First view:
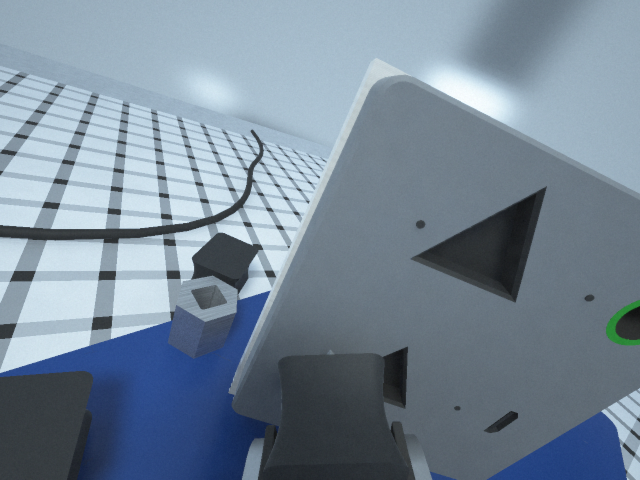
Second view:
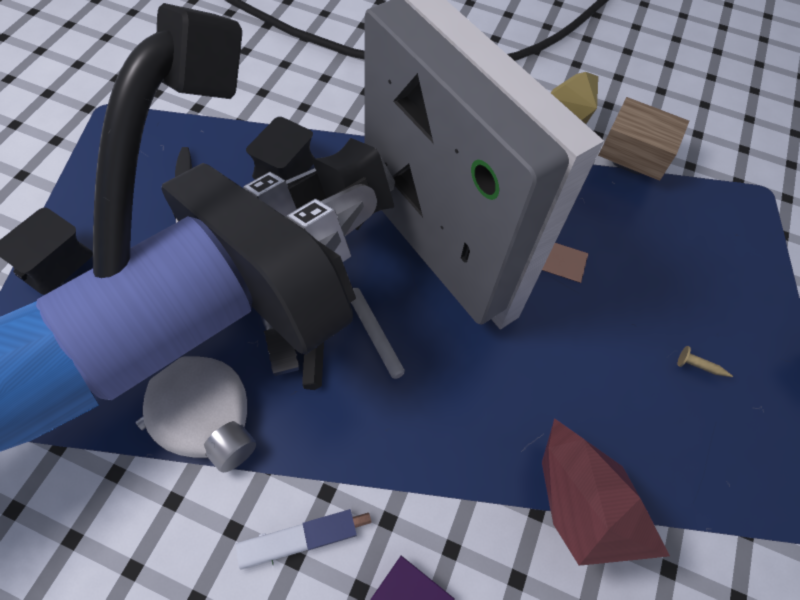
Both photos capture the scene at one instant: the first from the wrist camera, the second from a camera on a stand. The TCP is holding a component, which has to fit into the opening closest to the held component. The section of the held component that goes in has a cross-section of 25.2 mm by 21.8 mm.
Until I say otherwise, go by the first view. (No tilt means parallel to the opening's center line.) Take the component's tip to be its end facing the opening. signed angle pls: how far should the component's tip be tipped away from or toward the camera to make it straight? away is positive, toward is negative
+2°
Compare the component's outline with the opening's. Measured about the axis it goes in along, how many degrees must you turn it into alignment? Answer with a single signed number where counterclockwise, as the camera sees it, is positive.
-26 degrees
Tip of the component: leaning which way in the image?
Left
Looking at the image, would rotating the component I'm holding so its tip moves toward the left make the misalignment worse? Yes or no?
Yes
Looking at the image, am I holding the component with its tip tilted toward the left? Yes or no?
Yes
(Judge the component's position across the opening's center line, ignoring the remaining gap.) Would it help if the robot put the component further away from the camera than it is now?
Yes
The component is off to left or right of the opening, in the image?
Left
